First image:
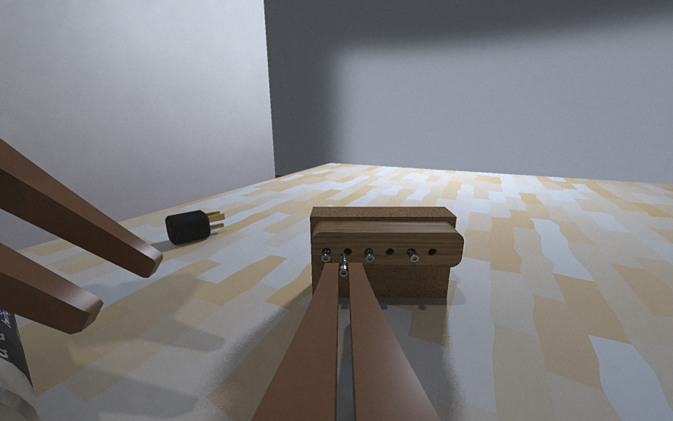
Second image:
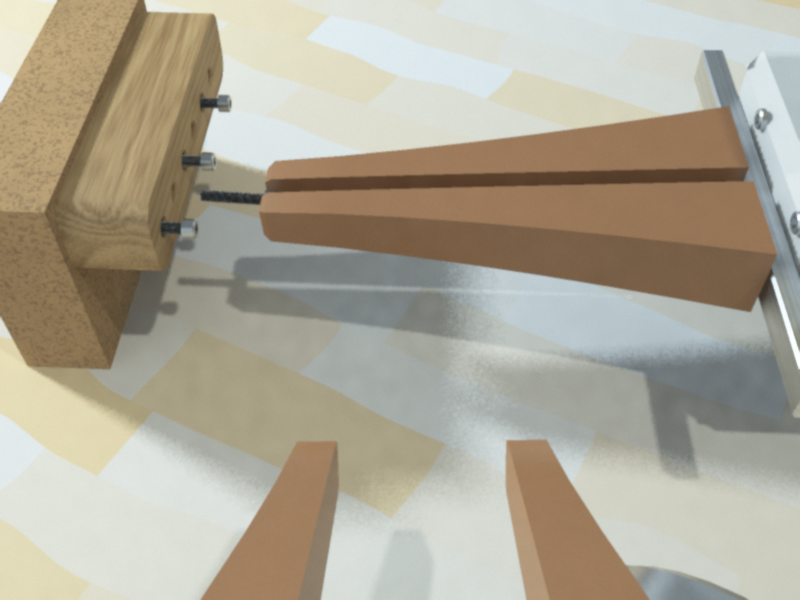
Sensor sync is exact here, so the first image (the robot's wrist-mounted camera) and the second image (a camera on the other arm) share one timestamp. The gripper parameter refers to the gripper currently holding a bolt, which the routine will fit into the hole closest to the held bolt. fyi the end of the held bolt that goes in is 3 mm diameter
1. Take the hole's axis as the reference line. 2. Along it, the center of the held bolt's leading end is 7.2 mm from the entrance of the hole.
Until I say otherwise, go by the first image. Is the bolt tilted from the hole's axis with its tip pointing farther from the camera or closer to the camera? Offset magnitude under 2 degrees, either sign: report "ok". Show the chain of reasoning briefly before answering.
Tip at (343, 254)
10 mm back along its center line: (343, 264)
If it were straight, that would be at (343, 263)
The difference has a component of 0.9 px farther from the camera
At about 1.81 px/mm, that's 0.9 / 1.81 = 0.5 mm
Its back end leans asin(0.5 / 10) = 3° that way, so its tip points closer to the camera
=> Closer

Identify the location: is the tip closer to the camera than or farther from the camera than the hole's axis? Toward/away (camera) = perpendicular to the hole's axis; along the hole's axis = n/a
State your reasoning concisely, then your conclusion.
The first image: tip at (343, 254), hole at (347, 252)
The second image: tip at (201, 195), hole at (174, 193)
Let g be the gap along the axis, d the offset away from the first image's camera, and s the offset to the right in the first image
s ≈ -2.5 mm
In the first image it looks 1.2 mm out along the axis: 0.42 g + 0.91 d + 0.02 s = 1.2
In the second image it looks 6.1 mm out along the axis: 0.96 g + 0.19 d + 0.19 s = 6.1
Solving: g = 7.2 mm, d = -2.0 mm
=> Closer

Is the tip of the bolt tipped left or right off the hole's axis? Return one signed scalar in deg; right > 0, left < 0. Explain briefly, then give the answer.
Tip at (343, 254)
10 mm back along its center line: (343, 264)
If it were straight, that would be at (343, 263)
The difference has a component of 0.0 px right
At about 2.0 px/mm, that's 0.0 / 2.0 = 0.0 mm
Its back end leans asin(0.0 / 10) = 0° that way
=> 0
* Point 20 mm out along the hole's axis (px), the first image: (348, 269)
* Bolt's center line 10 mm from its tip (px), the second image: (243, 198)
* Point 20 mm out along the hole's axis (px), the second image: (257, 195)
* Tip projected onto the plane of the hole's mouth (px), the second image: (170, 194)
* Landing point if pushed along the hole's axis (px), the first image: (343, 249)

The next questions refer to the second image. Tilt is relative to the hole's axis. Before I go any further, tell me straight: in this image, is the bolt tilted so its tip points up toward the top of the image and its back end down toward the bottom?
Yes
